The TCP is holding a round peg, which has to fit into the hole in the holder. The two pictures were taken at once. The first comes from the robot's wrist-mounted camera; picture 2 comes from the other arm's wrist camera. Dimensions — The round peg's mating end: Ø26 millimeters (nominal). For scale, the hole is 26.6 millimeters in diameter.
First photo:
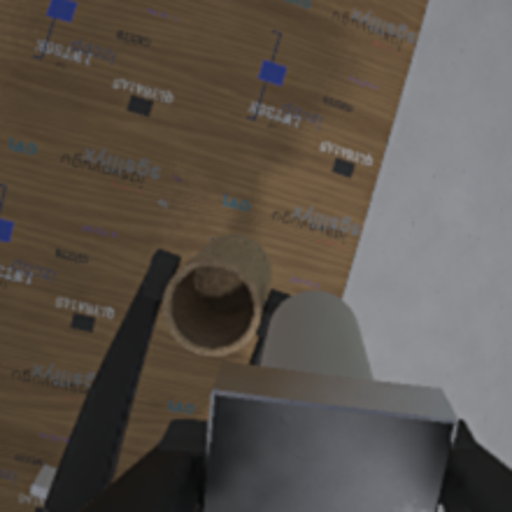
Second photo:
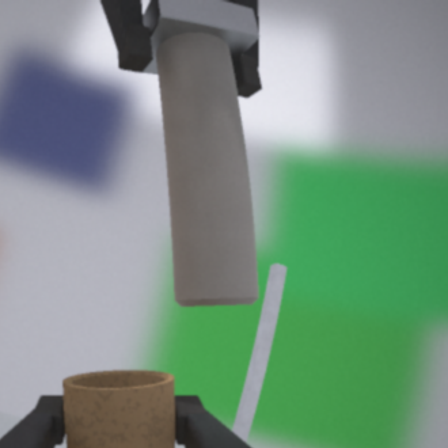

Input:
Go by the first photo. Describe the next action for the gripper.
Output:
Move the round peg 32.0 mm left and 2.8 mm toward the top of the picture. Then slide it straight in.
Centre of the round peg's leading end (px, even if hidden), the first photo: [313, 333]
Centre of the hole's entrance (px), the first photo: [211, 308]
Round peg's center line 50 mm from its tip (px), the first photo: [315, 393]
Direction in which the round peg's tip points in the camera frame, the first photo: [-0.01, -0.22, 0.98]
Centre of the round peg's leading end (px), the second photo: [216, 305]
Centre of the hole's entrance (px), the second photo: [118, 378]
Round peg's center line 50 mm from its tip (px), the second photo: [205, 149]
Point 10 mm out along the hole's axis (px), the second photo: [116, 342]
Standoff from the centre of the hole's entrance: 19.3 mm
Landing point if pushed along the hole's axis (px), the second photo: [218, 368]
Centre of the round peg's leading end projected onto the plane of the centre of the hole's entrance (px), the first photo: [313, 317]
